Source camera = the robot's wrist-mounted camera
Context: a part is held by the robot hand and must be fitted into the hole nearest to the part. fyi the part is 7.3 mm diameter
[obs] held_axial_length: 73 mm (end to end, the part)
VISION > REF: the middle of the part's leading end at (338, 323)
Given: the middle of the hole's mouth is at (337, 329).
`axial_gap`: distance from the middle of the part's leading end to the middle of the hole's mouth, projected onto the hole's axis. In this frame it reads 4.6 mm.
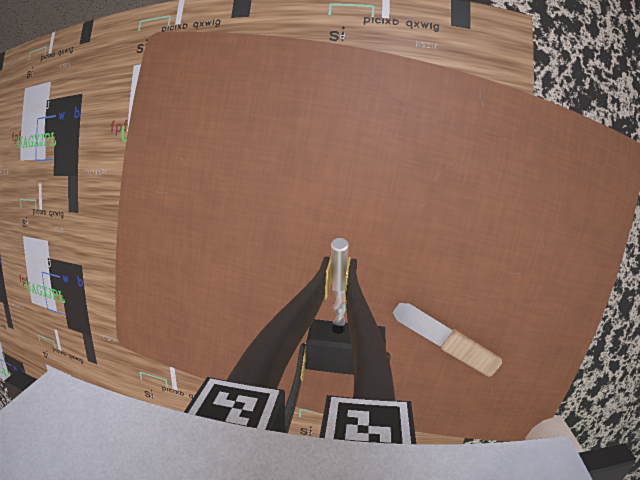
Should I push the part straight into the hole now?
Not yet. Tilt the part's back end 2 degrees right and 20 degrees away from the camera, pivoting on its leading end. Then guide it straight in.
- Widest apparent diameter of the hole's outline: 14 px
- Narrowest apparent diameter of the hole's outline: 9 px
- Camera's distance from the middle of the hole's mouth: 21.1 cm
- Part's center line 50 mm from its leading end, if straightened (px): (346, 250)
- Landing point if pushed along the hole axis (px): (338, 328)
